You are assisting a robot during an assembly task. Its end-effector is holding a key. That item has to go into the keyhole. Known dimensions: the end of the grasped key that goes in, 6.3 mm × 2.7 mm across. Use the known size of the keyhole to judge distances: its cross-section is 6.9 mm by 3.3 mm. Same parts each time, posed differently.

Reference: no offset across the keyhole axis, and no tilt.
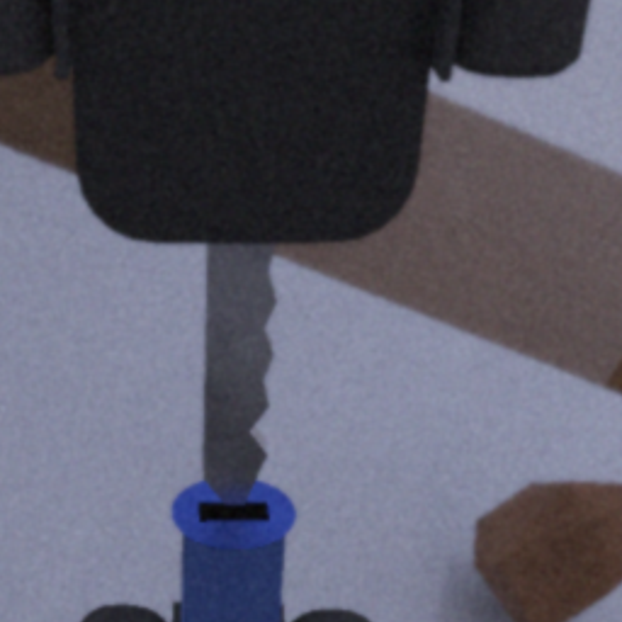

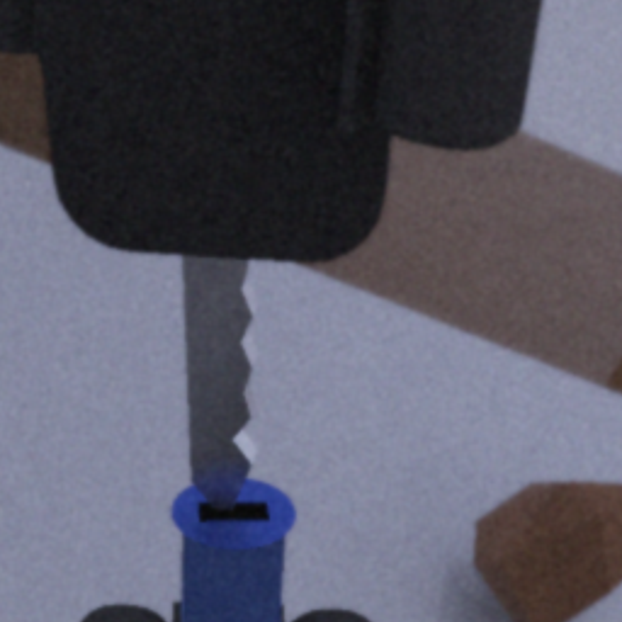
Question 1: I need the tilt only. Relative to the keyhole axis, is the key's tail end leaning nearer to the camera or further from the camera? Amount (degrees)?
2 degrees nearer
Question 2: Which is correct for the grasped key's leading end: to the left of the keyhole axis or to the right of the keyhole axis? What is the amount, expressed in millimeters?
1 mm left
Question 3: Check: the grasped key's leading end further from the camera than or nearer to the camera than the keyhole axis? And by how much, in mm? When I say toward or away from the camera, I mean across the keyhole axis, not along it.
2 mm further
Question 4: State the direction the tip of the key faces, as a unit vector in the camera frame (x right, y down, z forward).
[0.03, 0.78, 0.62]

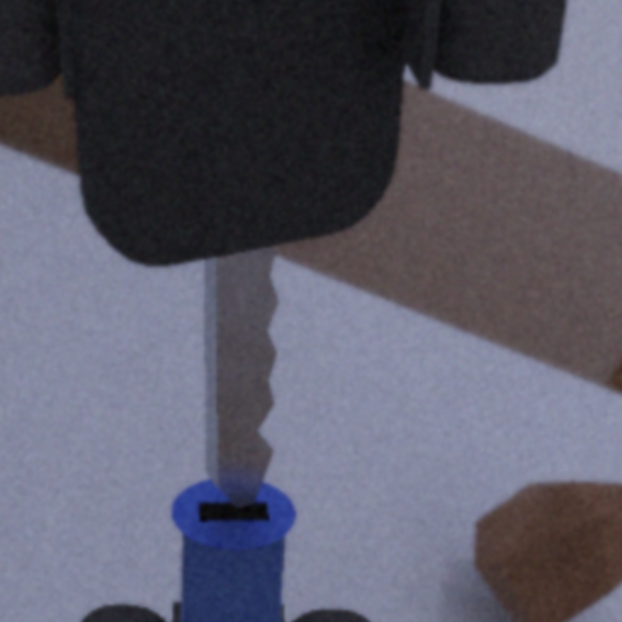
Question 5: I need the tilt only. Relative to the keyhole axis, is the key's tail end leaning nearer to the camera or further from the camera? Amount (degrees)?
0 degrees
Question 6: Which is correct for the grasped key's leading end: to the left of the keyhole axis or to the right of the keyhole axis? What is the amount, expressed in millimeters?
1 mm right
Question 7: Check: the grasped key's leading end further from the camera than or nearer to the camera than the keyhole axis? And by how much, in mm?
2 mm further
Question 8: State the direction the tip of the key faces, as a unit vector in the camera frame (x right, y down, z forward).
[0.01, 0.80, 0.60]

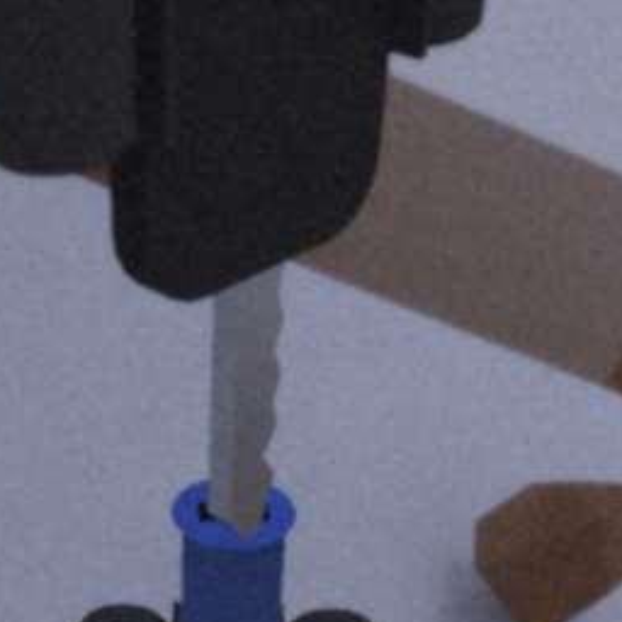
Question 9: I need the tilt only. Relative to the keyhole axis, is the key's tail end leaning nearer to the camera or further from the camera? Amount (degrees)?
0 degrees
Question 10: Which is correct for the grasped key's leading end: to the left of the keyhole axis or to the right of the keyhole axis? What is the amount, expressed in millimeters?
1 mm right
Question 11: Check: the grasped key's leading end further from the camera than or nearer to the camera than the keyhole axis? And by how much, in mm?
5 mm nearer
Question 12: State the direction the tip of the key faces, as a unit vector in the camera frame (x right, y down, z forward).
[-0.01, 0.80, 0.60]

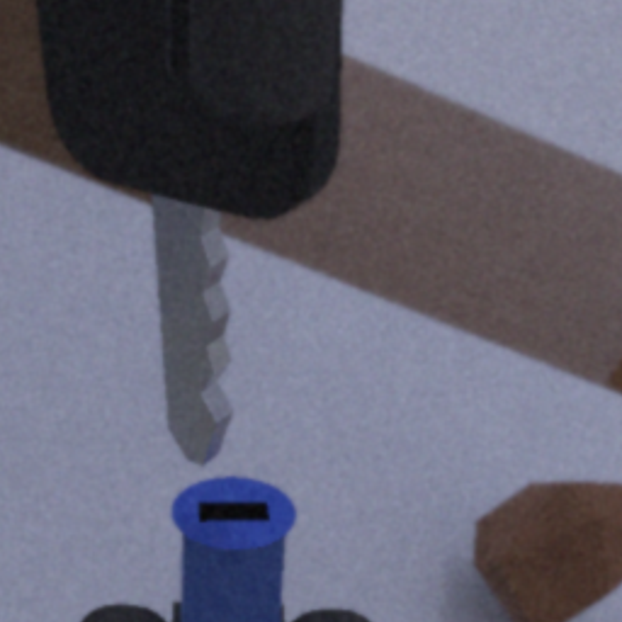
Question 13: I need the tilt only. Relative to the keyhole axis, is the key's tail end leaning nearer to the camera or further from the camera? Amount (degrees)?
0 degrees
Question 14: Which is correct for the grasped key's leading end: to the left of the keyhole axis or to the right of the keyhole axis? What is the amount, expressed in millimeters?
3 mm left
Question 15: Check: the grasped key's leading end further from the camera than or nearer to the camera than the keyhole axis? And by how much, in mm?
3 mm further
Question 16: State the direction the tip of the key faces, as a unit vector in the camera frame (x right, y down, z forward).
[0.05, 0.80, 0.60]

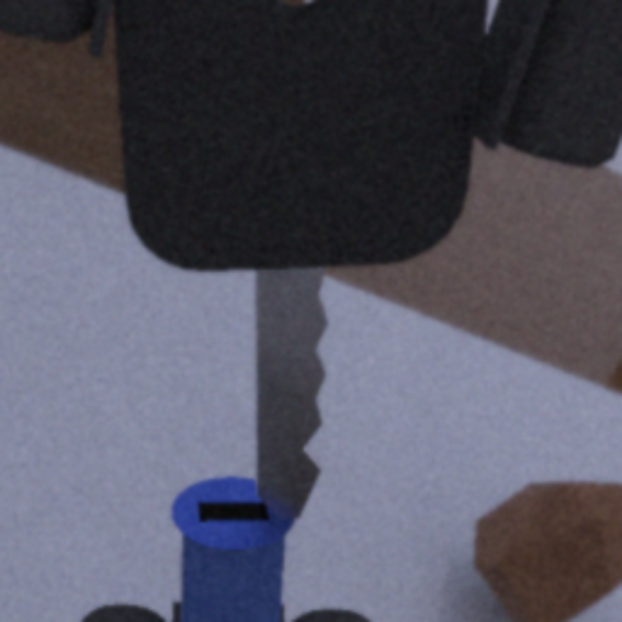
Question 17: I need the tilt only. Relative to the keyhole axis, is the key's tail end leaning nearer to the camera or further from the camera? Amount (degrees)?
2 degrees nearer
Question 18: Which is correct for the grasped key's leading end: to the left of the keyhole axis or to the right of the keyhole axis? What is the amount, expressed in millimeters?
5 mm right
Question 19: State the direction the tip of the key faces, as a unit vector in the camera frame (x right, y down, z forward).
[0.03, 0.78, 0.63]

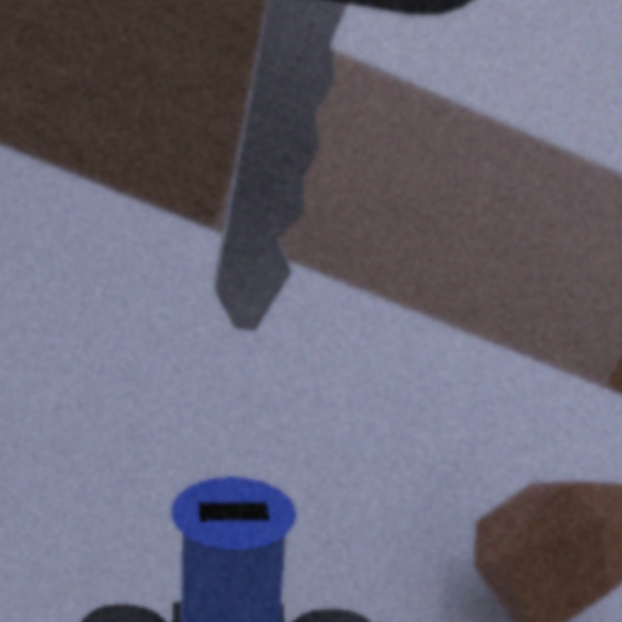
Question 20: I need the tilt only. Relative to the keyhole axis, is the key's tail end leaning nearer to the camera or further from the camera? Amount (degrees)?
5 degrees further
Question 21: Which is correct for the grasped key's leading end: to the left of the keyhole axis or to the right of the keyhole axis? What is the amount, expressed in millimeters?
0 mm
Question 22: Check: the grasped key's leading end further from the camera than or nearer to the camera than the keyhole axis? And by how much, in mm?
2 mm nearer
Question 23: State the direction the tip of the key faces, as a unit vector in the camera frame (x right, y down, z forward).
[-0.17, 0.84, 0.52]

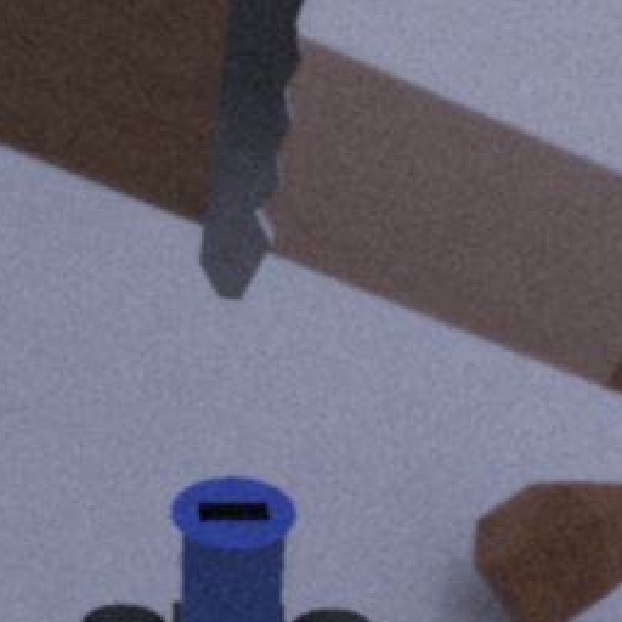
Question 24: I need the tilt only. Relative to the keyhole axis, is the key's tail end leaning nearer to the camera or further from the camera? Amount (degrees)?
1 degree further
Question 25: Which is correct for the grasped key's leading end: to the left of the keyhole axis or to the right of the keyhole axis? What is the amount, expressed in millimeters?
1 mm left
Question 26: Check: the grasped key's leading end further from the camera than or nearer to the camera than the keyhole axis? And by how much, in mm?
3 mm further
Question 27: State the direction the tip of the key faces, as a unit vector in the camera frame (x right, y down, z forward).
[-0.12, 0.80, 0.59]
